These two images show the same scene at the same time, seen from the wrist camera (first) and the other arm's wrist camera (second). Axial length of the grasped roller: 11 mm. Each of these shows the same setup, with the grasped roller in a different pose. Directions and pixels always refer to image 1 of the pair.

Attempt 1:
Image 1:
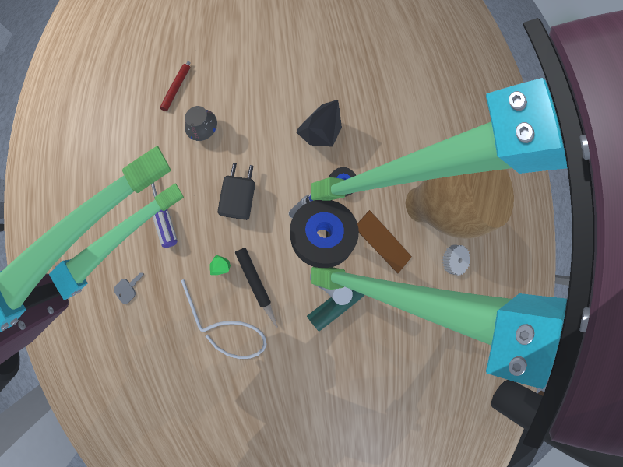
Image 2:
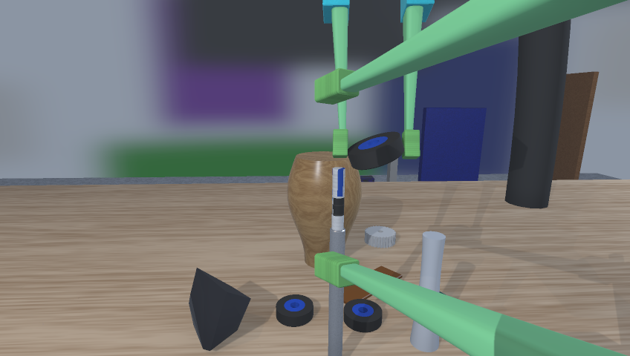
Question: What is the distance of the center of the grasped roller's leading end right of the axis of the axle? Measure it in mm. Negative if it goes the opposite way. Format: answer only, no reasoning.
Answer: -0.7

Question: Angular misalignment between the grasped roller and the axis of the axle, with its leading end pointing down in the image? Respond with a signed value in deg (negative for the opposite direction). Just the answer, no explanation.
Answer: 21

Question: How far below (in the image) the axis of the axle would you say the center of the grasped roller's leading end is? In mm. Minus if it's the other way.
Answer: 24.3
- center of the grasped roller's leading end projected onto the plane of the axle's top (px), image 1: (320, 236)

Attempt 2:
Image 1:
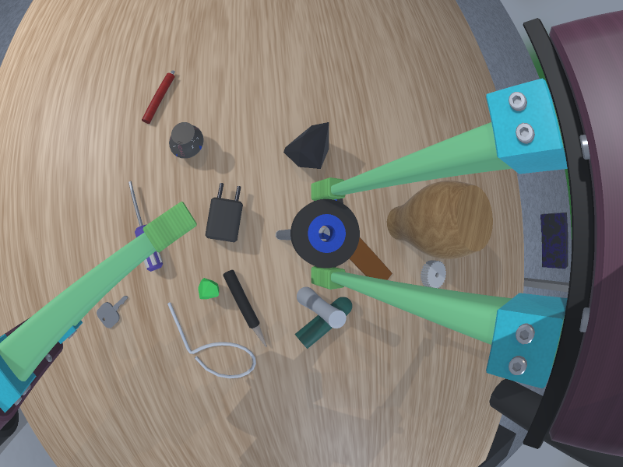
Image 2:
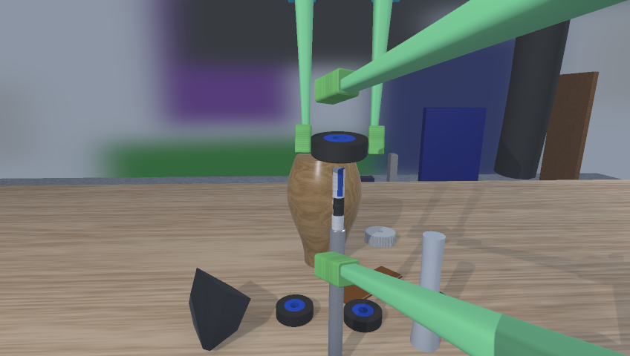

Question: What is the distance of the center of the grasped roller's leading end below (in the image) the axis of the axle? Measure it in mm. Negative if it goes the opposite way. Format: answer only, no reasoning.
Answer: -0.3

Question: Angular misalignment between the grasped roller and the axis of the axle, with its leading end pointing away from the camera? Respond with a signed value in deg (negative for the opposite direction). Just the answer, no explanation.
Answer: 8

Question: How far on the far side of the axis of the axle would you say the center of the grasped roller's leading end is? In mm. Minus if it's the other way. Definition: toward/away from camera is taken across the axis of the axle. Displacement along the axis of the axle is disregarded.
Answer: -8.5
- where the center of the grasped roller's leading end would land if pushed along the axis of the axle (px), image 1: (316, 233)

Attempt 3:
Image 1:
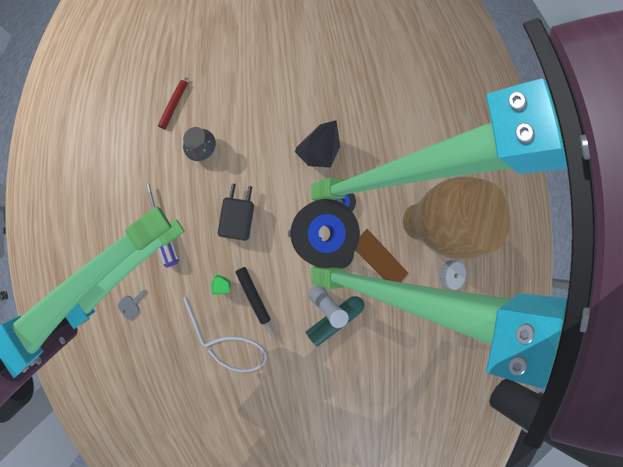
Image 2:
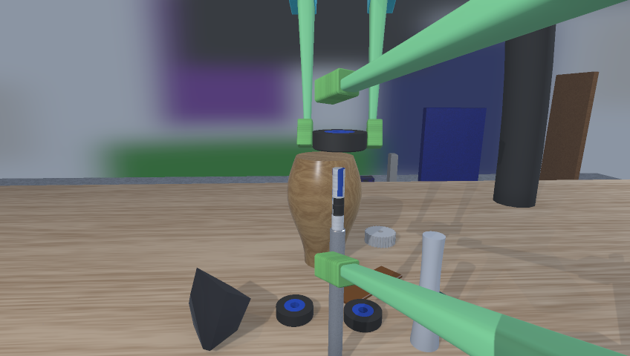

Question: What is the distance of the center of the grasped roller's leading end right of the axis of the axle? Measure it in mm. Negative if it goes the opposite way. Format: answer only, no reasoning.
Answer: 0.0

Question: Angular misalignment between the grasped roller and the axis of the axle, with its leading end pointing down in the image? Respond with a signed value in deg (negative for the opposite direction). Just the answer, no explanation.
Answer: 0

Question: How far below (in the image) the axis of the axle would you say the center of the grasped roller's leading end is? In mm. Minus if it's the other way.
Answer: 0.0
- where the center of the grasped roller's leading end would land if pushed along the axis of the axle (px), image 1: (317, 233)

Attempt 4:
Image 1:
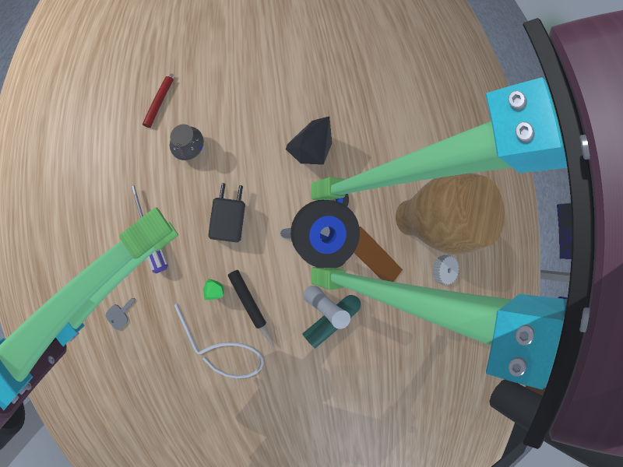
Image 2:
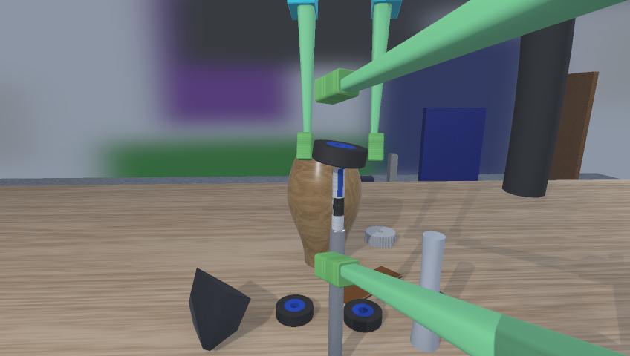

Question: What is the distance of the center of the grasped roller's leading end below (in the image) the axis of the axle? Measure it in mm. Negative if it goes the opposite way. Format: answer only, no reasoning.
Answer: -0.5

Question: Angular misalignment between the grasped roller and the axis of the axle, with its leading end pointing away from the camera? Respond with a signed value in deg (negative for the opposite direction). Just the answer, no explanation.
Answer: 1

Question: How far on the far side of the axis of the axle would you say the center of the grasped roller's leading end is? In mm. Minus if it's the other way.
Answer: -2.5
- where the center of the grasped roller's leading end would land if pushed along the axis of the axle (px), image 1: (319, 231)

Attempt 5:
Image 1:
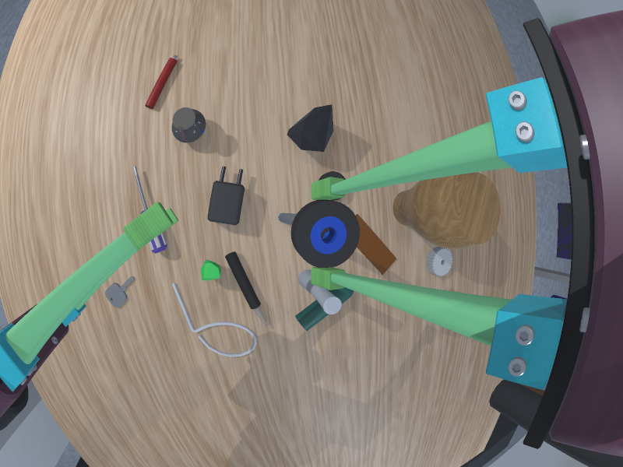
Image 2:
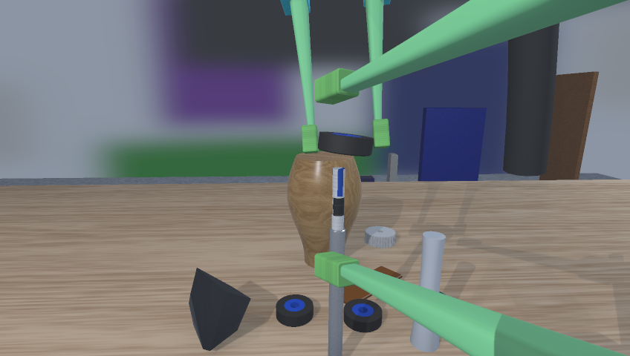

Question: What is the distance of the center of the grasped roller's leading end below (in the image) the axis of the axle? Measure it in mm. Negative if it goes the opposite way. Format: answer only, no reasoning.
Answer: 3.4

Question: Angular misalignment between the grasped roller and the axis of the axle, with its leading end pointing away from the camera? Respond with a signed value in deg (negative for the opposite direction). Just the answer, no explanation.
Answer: -4

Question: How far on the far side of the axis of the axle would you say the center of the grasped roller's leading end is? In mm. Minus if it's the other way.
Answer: -0.3
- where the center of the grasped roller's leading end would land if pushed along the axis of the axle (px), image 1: (316, 229)

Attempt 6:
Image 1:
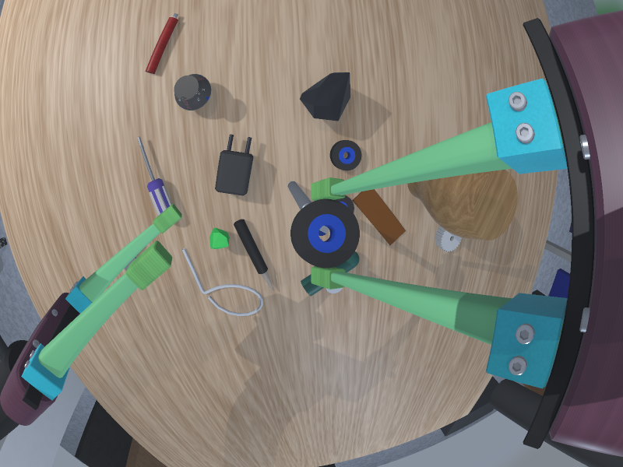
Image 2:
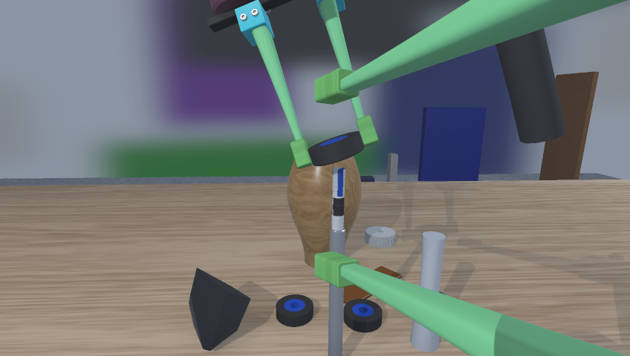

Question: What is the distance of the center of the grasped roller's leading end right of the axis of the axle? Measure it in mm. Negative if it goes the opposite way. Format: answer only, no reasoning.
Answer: -1.4

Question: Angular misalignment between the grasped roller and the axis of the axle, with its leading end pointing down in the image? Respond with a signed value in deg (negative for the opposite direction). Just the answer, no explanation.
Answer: 20

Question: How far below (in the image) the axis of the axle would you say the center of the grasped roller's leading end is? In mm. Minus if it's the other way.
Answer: -0.4
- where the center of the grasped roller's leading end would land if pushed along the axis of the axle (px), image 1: (319, 228)
